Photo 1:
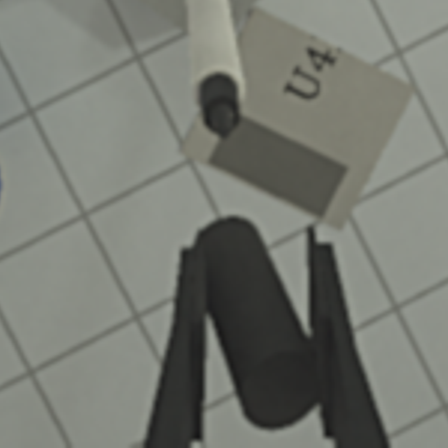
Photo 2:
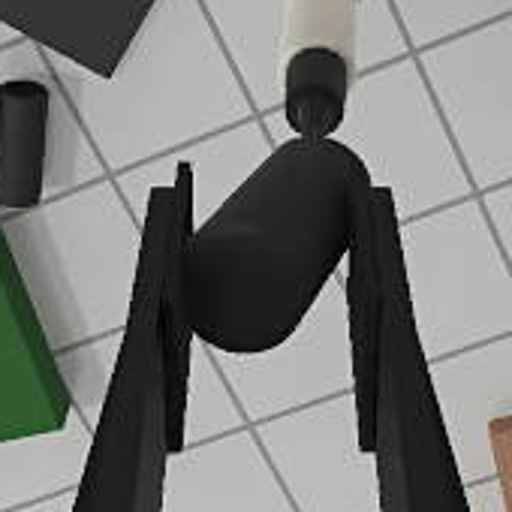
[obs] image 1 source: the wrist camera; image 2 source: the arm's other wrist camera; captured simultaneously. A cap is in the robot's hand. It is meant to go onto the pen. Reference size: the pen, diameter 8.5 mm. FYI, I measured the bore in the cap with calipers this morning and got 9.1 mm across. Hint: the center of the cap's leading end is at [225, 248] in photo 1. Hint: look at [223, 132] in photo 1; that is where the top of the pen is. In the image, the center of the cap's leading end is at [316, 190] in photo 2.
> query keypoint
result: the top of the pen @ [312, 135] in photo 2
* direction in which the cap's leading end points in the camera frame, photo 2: [0.26, -0.26, 0.93]
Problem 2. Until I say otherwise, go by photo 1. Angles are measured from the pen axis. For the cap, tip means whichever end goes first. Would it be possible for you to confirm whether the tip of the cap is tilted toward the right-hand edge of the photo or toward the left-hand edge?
It is tilted toward the left-hand edge.
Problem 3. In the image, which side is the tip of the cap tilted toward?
Left
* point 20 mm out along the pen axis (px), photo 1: [229, 182]
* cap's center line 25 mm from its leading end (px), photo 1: [273, 368]
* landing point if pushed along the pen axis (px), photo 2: [323, 86]
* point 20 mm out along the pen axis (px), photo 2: [306, 210]
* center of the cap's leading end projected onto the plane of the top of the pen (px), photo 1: [217, 167]
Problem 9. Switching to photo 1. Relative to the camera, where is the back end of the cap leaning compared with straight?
Away from the camera
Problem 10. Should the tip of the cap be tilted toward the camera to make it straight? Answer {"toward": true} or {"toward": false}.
{"toward": false}
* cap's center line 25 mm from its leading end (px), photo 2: [250, 273]
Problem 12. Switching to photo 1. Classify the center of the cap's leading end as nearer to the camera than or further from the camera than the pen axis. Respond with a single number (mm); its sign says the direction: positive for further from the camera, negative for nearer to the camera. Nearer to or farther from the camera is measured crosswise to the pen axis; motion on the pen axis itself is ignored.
6
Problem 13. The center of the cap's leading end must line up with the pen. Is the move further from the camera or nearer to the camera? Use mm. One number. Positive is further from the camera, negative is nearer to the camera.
-6
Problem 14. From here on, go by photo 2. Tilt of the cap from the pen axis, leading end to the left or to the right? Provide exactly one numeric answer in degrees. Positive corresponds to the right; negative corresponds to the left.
12.4
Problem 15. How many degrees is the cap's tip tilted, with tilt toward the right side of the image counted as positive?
12.4°
